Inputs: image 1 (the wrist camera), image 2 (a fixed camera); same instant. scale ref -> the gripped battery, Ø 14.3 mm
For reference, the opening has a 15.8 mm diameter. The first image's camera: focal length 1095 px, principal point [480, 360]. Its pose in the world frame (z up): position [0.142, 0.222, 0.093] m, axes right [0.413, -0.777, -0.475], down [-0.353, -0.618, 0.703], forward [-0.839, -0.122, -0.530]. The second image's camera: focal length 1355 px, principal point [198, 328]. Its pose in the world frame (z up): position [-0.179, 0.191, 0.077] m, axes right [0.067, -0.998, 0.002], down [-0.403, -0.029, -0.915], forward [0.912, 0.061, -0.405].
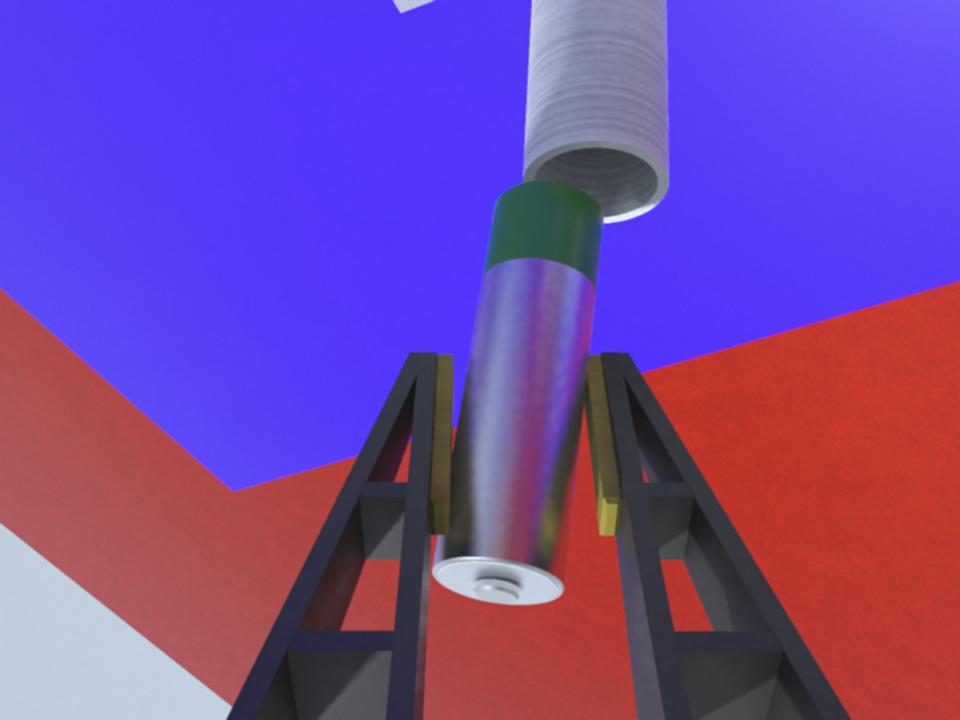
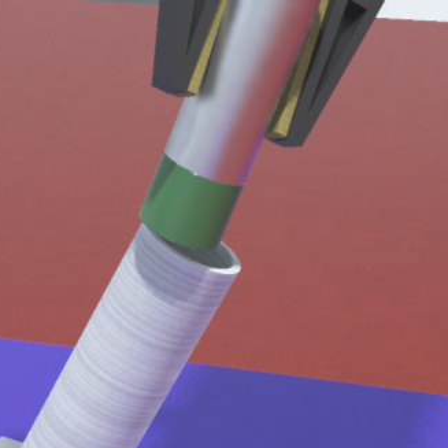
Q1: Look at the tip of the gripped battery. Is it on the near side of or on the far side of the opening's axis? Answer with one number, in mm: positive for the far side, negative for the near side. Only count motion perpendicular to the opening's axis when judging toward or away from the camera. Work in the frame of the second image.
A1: -6

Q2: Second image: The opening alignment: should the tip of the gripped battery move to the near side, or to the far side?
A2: Far side

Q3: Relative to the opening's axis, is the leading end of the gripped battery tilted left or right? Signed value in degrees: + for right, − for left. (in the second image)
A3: 6.6

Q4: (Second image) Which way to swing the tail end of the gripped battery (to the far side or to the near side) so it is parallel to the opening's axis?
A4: Near side

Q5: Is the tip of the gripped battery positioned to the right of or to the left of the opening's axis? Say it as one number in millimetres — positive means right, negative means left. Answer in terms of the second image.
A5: -3

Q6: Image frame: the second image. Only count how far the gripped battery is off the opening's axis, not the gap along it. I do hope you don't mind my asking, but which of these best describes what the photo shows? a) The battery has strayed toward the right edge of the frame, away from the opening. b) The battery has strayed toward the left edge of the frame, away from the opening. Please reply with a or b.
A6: b
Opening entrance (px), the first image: [595, 184]
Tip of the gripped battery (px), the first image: [549, 214]
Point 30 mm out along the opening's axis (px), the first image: [591, 401]
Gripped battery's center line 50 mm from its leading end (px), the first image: [497, 584]
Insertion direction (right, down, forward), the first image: [0.06, -0.91, 0.42]
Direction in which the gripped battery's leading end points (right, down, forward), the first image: [0.14, -0.86, 0.49]
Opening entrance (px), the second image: [193, 242]
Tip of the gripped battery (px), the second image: [178, 231]
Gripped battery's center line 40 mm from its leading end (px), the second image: [270, 4]
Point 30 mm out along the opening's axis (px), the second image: [278, 90]
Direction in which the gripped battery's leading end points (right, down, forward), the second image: [-0.36, 0.86, 0.35]
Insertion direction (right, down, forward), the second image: [-0.46, 0.80, 0.38]
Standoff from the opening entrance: 3 mm
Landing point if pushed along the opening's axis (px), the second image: [171, 244]
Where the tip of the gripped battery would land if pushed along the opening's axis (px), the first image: [549, 197]

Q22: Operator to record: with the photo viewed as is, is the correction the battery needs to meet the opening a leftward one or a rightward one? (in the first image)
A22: Rightward

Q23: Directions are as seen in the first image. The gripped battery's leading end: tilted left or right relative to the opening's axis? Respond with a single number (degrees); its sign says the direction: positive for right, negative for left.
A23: 4.4

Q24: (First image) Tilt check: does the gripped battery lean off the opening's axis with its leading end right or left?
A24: Right
